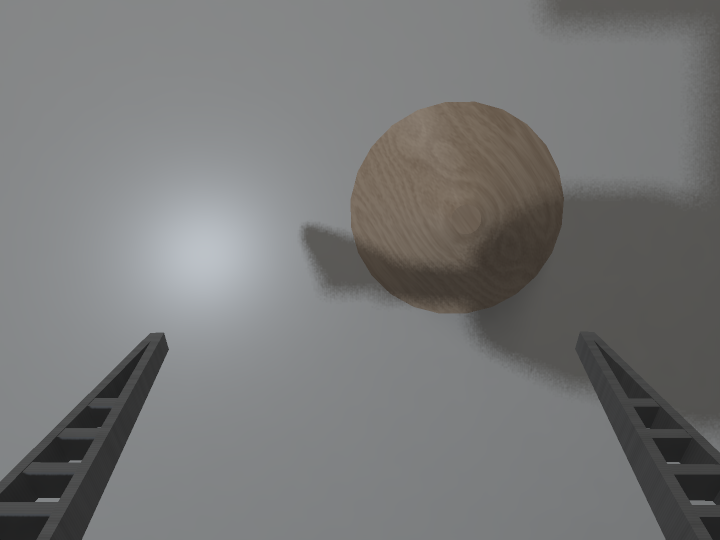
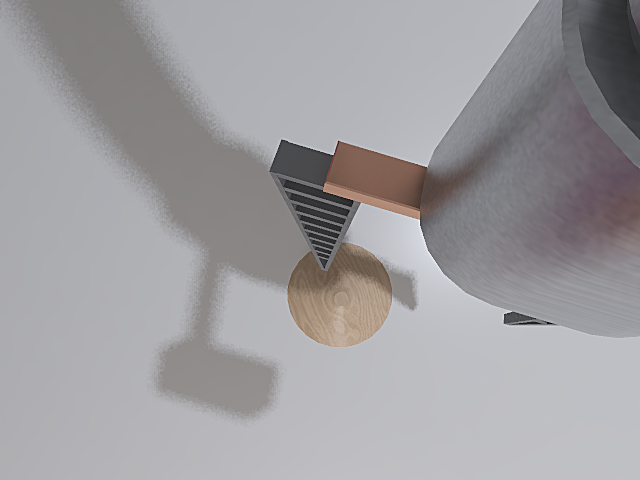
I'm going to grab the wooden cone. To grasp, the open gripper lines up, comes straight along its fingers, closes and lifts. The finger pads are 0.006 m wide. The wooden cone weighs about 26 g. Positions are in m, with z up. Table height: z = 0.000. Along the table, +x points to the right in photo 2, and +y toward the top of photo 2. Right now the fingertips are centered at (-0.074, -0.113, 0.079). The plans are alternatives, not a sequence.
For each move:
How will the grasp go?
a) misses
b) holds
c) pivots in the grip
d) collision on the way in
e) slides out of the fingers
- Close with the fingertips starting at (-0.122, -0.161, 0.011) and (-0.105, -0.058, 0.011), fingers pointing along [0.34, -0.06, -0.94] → e
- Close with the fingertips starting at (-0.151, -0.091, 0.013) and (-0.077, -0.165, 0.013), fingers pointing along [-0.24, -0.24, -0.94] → e
